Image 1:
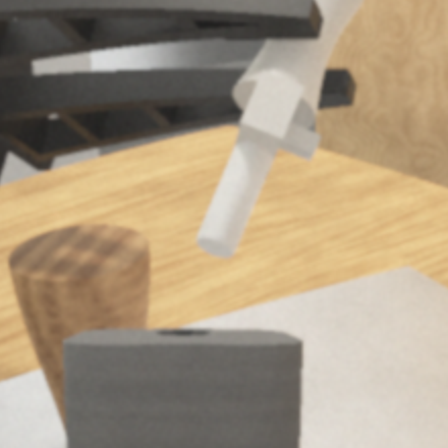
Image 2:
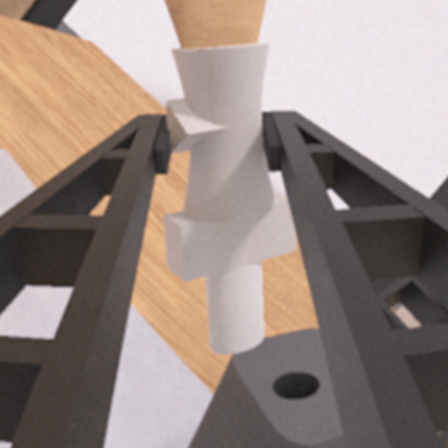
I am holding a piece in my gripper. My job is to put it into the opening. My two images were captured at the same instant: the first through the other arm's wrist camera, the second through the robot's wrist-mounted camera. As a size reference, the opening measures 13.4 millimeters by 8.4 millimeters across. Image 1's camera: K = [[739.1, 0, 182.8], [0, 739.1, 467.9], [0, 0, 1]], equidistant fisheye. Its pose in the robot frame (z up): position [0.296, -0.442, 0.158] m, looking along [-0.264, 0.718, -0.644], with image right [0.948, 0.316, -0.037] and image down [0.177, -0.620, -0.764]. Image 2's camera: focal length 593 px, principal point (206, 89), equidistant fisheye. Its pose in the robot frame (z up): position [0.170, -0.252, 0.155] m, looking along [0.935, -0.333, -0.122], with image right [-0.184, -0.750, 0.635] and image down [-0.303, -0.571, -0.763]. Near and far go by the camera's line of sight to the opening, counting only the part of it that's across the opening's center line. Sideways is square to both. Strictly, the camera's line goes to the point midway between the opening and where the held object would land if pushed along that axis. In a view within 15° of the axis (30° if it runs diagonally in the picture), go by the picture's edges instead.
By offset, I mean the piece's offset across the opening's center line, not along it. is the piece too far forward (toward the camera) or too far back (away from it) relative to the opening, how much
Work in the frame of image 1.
too far back, 19 mm

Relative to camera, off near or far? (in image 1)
Far

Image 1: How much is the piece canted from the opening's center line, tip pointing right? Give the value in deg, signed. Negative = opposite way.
-22

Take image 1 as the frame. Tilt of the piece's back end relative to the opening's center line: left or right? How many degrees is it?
22 degrees right

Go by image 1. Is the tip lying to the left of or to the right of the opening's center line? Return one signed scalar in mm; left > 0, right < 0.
-5

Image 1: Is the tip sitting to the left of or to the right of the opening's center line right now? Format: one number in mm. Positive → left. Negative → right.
-5

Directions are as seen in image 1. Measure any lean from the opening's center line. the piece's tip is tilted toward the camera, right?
yes

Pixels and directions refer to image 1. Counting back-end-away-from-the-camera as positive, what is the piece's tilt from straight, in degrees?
11 degrees

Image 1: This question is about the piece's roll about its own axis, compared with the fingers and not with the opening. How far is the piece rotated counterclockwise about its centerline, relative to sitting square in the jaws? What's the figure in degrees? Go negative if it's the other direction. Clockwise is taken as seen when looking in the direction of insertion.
29

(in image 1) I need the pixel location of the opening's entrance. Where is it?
(183, 332)

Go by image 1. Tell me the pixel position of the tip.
(214, 248)

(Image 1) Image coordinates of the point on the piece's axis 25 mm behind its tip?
(263, 130)

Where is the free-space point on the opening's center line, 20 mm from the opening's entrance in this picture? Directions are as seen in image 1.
(183, 203)

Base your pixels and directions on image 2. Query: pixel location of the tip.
(237, 343)

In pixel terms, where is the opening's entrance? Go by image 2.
(296, 385)

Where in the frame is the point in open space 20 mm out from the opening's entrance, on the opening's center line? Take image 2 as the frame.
(329, 327)

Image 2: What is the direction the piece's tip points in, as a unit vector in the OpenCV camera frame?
[0.06, 0.99, 0.12]

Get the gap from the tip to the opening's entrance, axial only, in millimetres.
14

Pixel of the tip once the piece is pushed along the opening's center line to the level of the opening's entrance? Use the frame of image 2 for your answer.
(218, 384)

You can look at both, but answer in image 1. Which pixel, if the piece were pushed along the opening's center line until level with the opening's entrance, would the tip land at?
(214, 326)

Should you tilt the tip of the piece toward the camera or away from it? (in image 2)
away

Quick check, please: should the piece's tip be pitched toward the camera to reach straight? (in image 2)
No
